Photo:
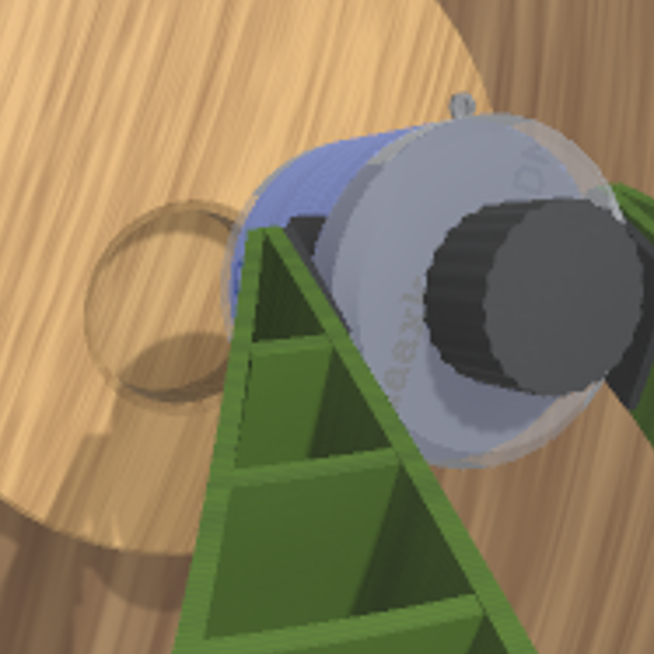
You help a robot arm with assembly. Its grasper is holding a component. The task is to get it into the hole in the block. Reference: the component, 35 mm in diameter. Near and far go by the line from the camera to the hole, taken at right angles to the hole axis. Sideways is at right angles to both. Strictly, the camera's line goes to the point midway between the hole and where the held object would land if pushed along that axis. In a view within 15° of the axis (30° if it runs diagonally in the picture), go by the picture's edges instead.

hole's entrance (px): [190, 309]
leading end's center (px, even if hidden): [345, 279]
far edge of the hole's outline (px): [274, 336]
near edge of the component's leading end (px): [238, 243]
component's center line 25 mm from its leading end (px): [433, 287]
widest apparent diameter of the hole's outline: 199 px
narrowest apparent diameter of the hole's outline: 181 px
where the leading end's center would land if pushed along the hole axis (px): [176, 237]
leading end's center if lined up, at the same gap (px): [361, 379]
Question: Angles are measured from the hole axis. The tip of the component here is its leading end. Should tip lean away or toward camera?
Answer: toward
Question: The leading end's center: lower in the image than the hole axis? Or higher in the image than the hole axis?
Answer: higher
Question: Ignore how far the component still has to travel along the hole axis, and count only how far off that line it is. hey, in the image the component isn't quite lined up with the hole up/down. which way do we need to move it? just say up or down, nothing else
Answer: down
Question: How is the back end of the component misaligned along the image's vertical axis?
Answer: Tilted up
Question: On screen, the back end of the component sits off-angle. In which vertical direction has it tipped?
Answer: Up
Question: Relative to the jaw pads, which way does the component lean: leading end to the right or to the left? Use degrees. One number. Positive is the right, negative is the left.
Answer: -2
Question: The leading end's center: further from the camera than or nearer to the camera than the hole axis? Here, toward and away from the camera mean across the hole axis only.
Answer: nearer
